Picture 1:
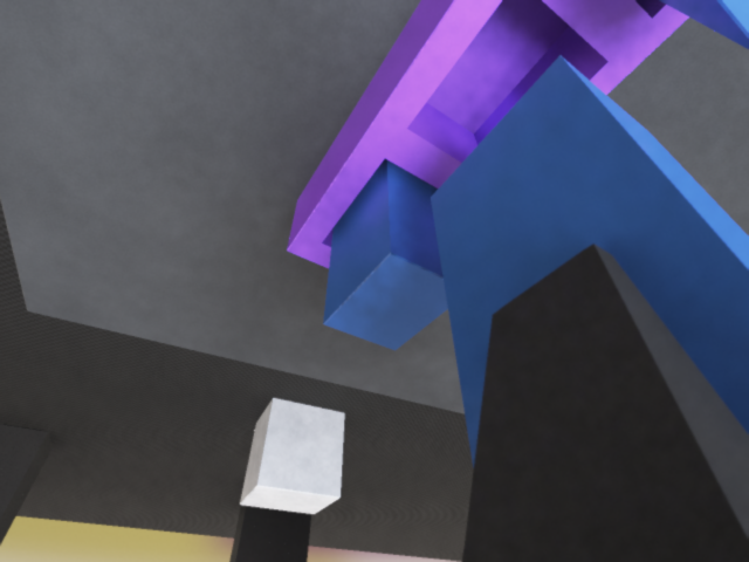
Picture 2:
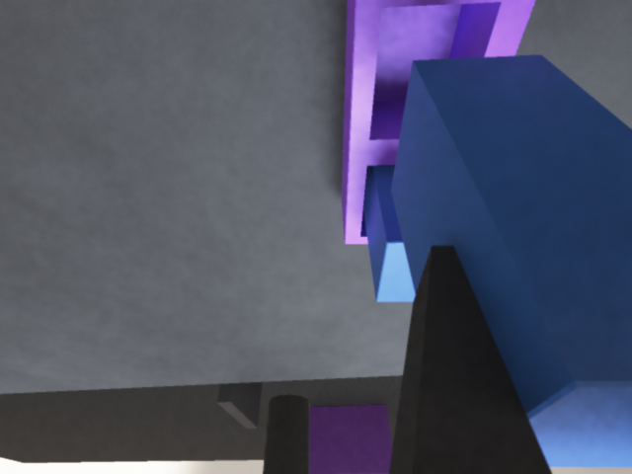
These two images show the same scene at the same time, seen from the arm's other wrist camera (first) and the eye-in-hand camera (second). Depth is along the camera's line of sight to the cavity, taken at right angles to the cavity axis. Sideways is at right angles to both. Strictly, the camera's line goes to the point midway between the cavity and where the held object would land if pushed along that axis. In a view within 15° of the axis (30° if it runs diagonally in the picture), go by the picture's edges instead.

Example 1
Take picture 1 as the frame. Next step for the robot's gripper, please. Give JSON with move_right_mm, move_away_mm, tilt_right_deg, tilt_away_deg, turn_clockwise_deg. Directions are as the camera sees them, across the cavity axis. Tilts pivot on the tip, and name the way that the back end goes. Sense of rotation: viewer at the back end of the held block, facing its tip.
{"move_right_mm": 0.8, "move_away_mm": -0.7, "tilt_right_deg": 0, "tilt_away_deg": 0, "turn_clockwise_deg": 0}
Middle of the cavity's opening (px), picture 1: (501, 97)
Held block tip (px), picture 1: (531, 166)
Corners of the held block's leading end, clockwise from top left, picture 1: (559, 54), (648, 131), (512, 242), (430, 196)
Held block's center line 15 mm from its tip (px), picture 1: (552, 209)
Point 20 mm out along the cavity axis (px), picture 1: (519, 133)
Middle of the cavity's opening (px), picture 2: (425, 81)
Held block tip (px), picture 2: (453, 132)
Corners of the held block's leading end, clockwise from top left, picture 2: (412, 59), (540, 53), (484, 186), (390, 189)
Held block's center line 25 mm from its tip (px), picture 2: (488, 198)
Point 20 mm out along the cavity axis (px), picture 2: (441, 111)
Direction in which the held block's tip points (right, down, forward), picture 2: [0.01, -0.73, 0.69]
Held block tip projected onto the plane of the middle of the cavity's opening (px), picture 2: (425, 78)
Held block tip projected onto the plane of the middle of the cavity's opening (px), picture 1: (499, 100)

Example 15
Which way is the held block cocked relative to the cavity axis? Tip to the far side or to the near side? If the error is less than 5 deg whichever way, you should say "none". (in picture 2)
none

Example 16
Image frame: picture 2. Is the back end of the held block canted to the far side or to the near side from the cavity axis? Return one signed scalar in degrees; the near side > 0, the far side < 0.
0
